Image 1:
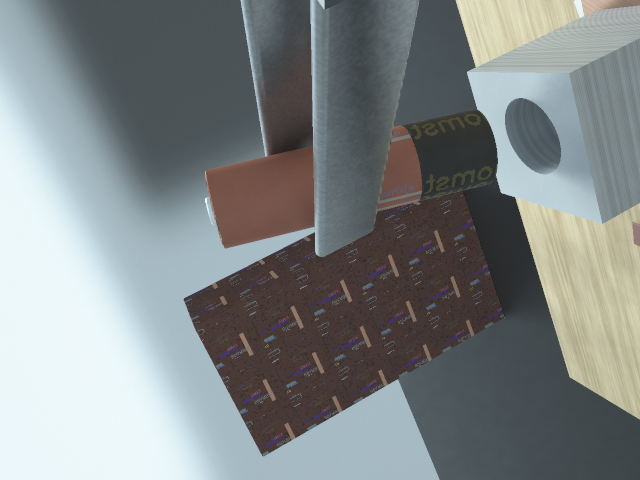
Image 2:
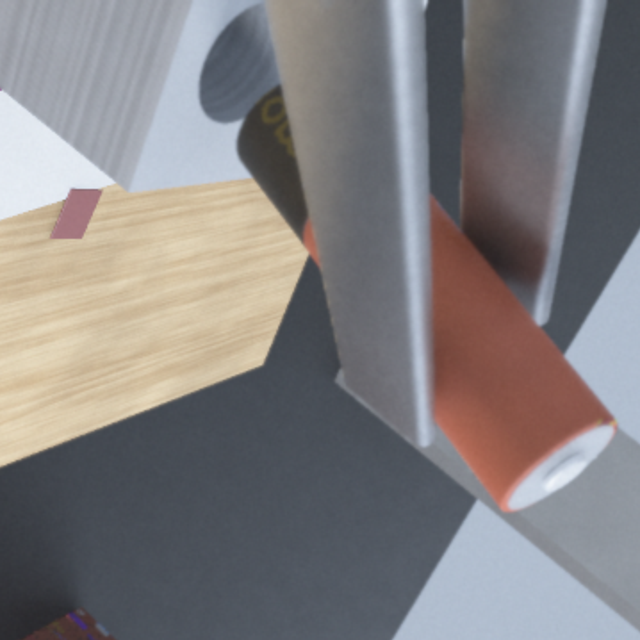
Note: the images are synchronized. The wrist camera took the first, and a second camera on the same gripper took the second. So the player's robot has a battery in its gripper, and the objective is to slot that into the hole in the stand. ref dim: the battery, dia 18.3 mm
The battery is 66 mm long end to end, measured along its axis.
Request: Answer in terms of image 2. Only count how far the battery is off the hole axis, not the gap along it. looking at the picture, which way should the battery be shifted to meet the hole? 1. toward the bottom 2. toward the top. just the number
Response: 2
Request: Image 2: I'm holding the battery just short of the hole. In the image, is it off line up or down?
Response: down
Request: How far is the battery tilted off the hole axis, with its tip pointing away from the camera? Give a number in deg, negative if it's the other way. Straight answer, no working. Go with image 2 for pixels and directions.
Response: +6
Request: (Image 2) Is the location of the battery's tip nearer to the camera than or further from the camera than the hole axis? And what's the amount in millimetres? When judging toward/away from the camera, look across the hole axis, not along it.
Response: nearer, 1.6 mm
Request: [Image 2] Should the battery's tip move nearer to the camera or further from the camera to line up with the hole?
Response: further
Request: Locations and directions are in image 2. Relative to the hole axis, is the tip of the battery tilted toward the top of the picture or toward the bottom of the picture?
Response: up
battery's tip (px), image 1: (481, 146)
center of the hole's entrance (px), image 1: (531, 136)
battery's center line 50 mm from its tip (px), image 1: (278, 194)
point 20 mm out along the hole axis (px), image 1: (462, 172)
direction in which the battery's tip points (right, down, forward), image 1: [0.96, -0.24, 0.11]
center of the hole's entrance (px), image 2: (248, 64)
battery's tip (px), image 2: (290, 122)
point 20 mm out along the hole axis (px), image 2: (346, 136)
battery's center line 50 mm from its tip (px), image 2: (491, 379)
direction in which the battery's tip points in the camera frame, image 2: [-0.57, -0.76, 0.32]
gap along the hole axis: 12.1 mm
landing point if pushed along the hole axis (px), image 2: (231, 79)
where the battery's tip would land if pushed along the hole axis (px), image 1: (522, 125)
